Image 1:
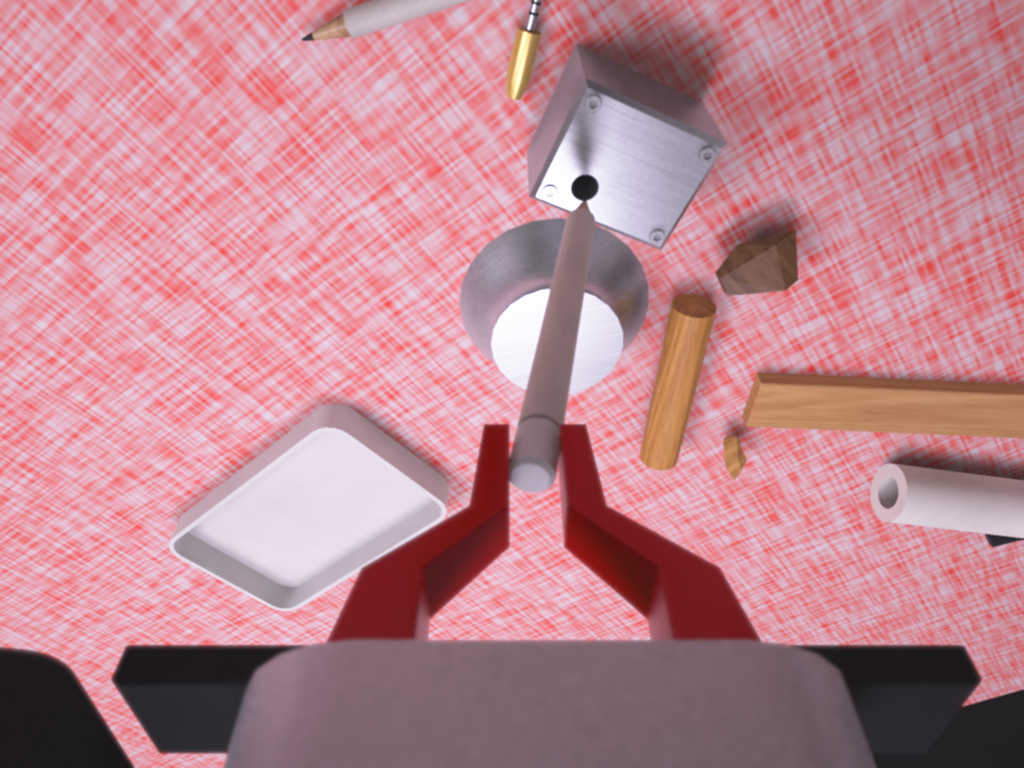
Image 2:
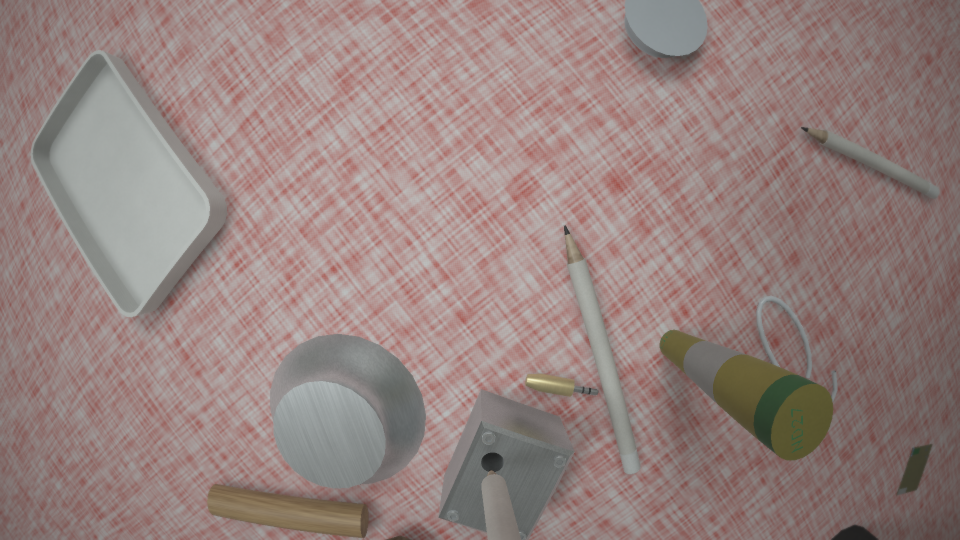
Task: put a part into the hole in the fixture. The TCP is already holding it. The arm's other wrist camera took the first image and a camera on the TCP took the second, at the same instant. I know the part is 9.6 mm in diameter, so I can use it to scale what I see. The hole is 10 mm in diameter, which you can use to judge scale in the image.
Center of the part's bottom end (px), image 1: (585, 200)
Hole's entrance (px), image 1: (584, 187)
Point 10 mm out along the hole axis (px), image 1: (587, 200)
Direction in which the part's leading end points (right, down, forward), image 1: [0.16, -0.59, 0.79]
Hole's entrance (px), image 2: (492, 462)
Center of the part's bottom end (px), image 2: (490, 470)
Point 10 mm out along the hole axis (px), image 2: (493, 473)
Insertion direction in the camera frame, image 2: [0.01, -0.08, 1.00]
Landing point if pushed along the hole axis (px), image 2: (490, 461)
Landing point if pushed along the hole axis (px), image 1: (583, 190)
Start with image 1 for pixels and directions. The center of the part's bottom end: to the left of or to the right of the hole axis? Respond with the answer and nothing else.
Left
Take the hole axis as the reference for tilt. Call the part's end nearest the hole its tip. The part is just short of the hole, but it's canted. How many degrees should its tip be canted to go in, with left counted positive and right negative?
+8°
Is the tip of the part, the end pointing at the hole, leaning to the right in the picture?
Yes
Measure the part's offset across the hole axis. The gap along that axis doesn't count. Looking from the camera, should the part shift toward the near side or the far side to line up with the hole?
Near side
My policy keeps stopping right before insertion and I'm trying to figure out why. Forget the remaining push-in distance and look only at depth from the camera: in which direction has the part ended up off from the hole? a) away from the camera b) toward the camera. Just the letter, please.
a
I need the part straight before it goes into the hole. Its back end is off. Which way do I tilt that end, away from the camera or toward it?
Away from the camera.
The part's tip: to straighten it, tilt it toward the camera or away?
Toward, by 5°.
